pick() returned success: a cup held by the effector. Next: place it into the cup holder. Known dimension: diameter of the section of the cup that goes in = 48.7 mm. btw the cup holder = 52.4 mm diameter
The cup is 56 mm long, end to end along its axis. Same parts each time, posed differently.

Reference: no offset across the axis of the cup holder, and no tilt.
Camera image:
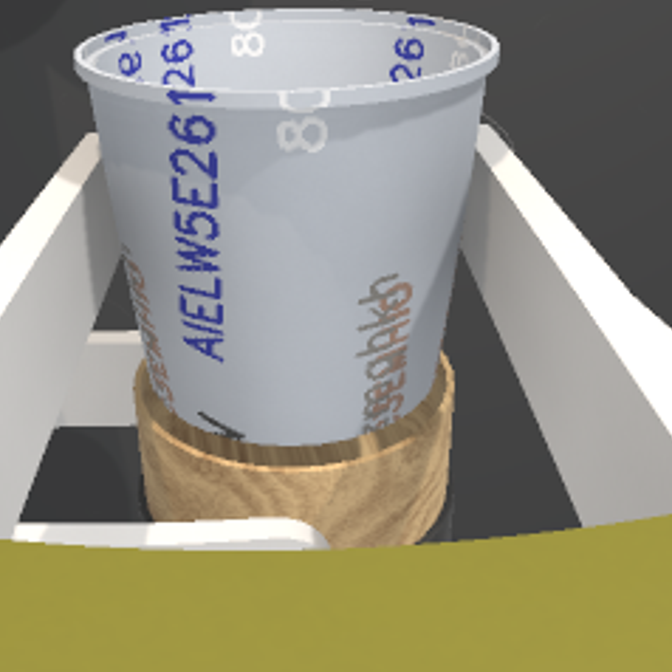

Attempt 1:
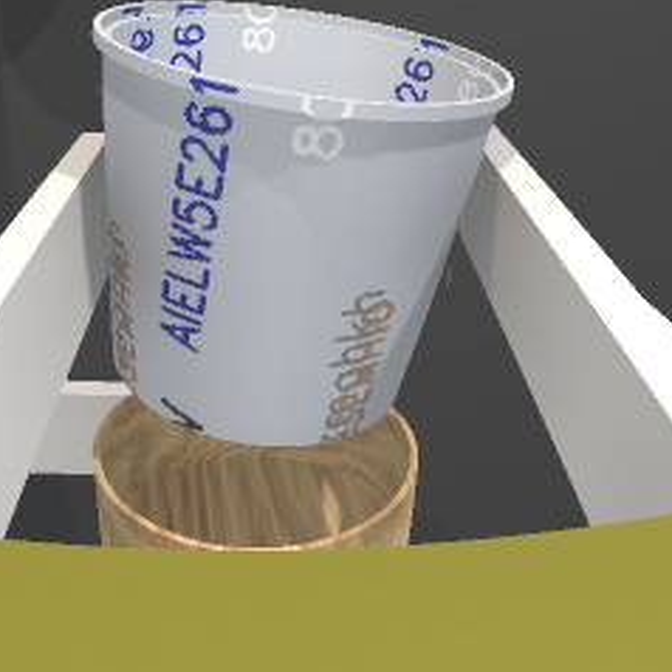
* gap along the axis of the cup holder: 12 mm

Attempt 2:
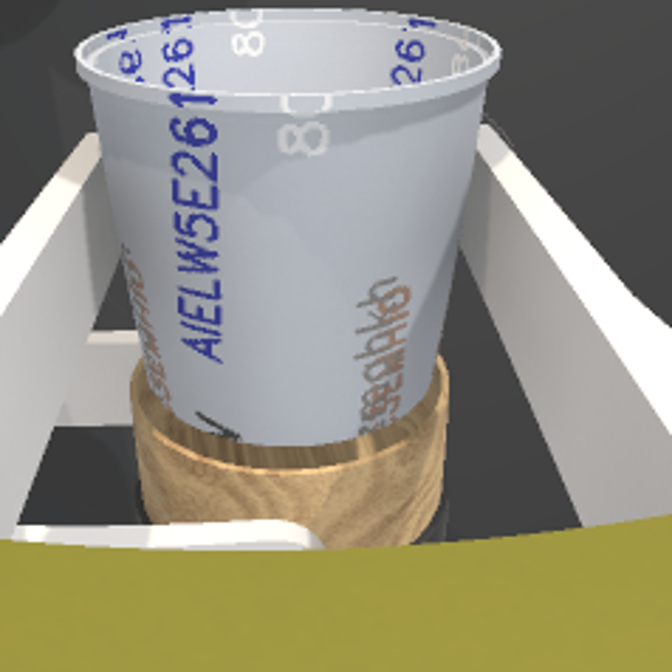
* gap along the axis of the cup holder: 3 mm

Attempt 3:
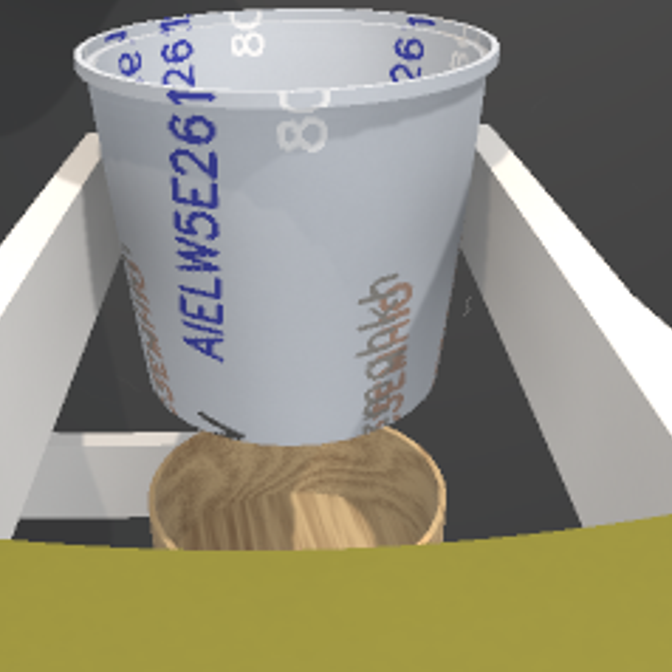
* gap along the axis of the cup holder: 29 mm

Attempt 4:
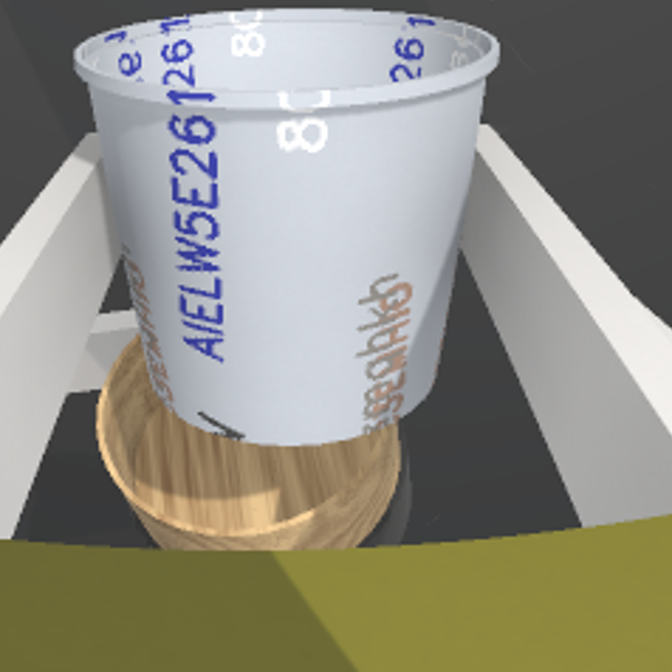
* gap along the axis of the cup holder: 11 mm

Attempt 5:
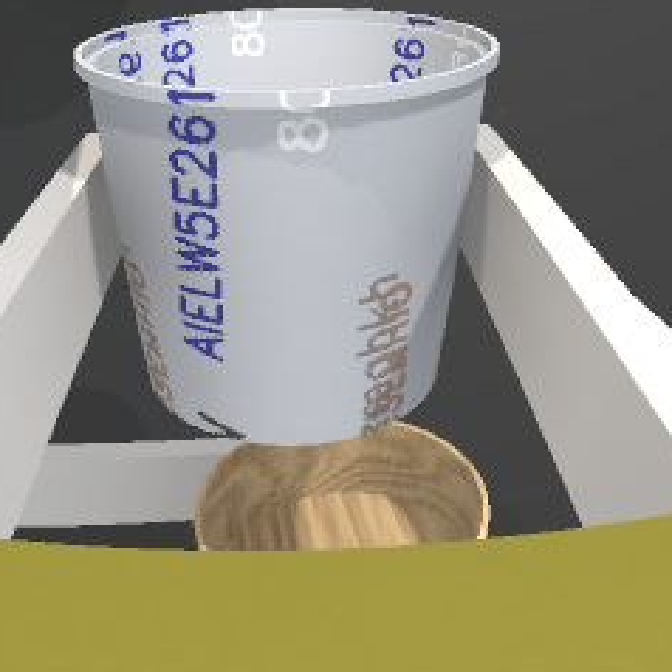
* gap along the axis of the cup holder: 32 mm

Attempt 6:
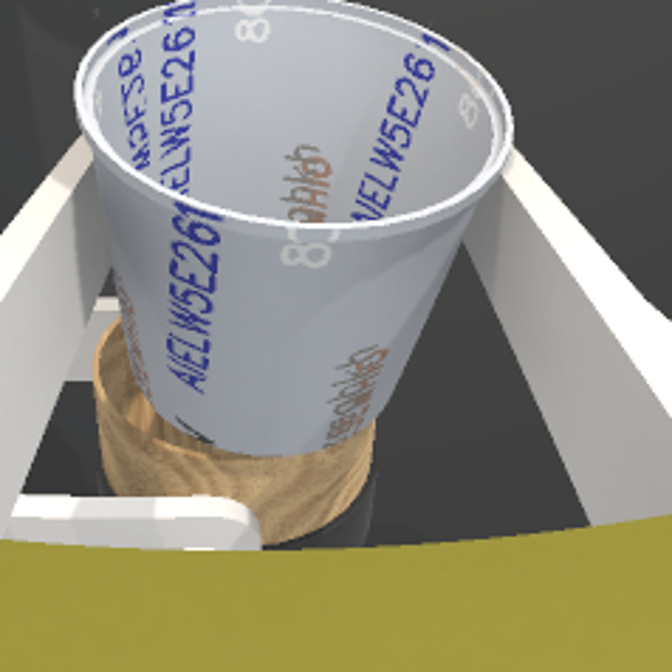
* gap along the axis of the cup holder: 7 mm

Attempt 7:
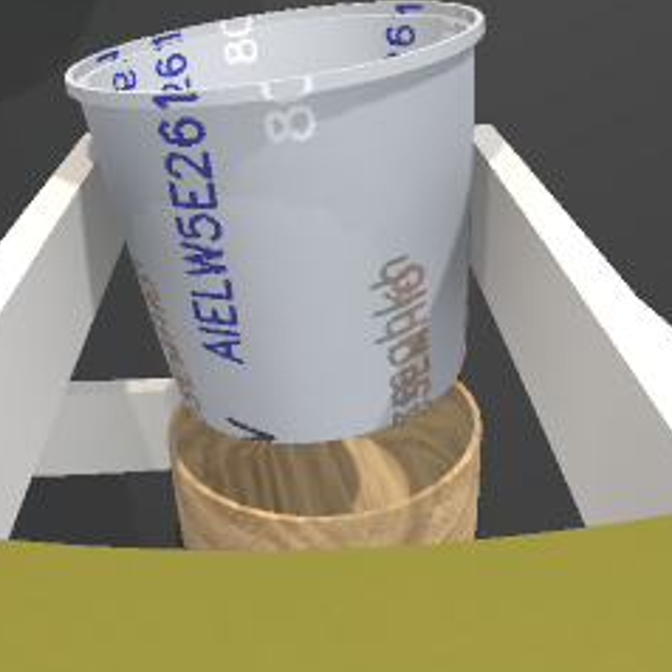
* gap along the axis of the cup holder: 13 mm
